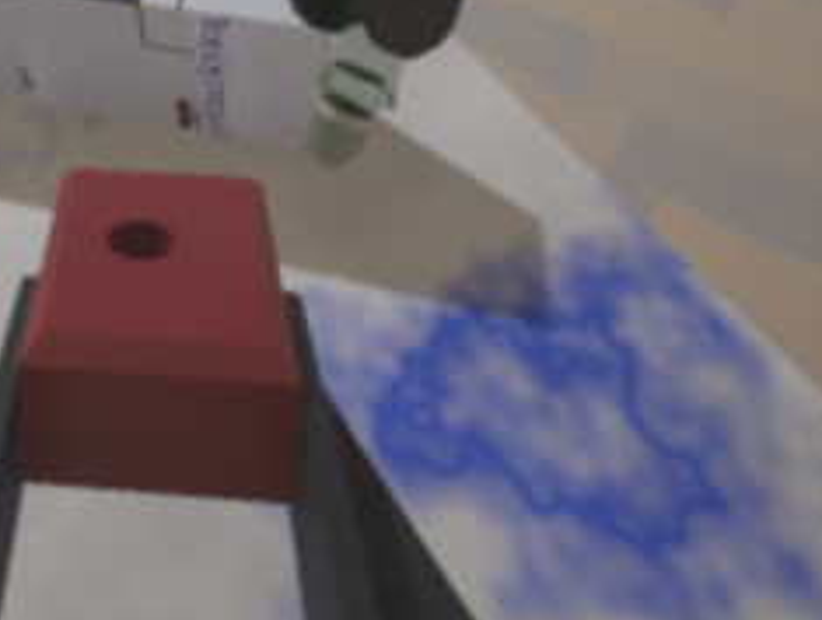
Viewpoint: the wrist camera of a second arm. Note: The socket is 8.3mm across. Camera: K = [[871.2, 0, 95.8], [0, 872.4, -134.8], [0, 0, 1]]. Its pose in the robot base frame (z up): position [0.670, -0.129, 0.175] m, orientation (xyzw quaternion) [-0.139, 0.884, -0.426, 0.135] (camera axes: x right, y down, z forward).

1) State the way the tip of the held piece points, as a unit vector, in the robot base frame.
[0.22, 0.58, -0.78]
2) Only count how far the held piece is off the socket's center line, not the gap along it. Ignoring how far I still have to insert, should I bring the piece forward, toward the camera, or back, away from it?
I should bring it forward.
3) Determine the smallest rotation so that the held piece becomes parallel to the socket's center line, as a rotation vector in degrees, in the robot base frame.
[-8, 14, 8]
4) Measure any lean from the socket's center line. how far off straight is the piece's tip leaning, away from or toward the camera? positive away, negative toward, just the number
-5°
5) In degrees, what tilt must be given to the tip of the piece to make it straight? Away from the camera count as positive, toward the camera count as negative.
+5°
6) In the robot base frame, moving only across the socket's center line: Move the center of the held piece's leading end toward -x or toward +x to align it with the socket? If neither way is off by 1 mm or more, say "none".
+x
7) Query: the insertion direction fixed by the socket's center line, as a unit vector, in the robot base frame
[-0.06, 0.47, -0.88]
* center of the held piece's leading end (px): (326, 160)
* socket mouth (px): (140, 239)
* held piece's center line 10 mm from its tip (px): (351, 94)
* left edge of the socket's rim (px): (106, 235)
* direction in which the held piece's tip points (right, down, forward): [-0.32, 0.94, 0.13]
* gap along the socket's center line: 2.2 mm
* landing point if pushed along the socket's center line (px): (325, 174)
